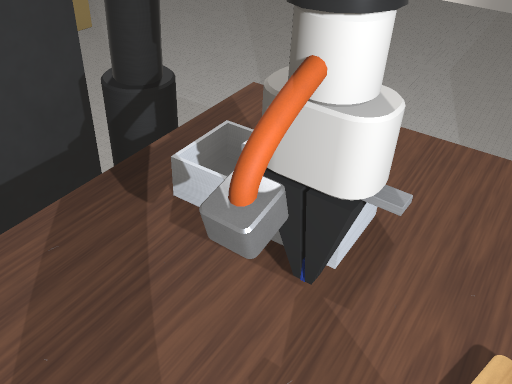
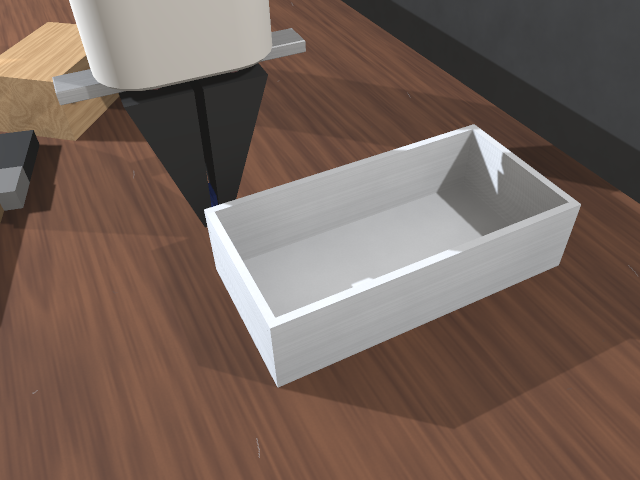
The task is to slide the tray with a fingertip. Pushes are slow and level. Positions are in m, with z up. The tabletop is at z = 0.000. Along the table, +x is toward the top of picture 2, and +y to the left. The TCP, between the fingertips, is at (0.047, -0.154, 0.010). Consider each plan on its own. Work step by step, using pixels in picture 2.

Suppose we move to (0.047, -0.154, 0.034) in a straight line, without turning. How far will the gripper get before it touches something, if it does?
Path of the gripper's tip: (214, 218) to (208, 183)
Height above the table: 0.010 m to 0.034 m
Nothing is in the way.
Answer: All the way

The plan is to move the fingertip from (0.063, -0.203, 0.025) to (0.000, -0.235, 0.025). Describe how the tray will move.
Center of mass: (388, 246)
Path: (301, 177) to (364, 256)
Looking along the push, its line passes 0.020 m right of the center of mass.
Pushing on the right turns it counterclockwise.
Answer: It slides, and turns counterclockwise by about 20° (seen from above).

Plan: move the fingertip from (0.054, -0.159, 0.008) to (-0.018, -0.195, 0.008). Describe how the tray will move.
Center of mass: (388, 246)
Path: (225, 212) to (281, 307)
Looking along the push, its line passes 0.063 m right of the center of mass.
Pushing on the right turns it counterclockwise.
Answer: It slides, and turns counterclockwise by about 30° (seen from above).

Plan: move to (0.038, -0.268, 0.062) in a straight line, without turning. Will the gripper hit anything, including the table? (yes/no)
Path of the gripper's tip: (214, 218) to (430, 145)
Height above the table: 0.010 m to 0.062 m
After 0.042 m, a finger hits the tray at (303, 178).
Answer: yes

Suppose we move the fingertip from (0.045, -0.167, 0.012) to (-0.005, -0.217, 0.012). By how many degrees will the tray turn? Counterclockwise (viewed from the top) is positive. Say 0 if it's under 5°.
Center of mass: (388, 246)
Path: (236, 218) to (326, 282)
Looking along the push, its line passes 0.038 m right of the center of mass.
Pushing on the right turns it counterclockwise.
Answer: 27
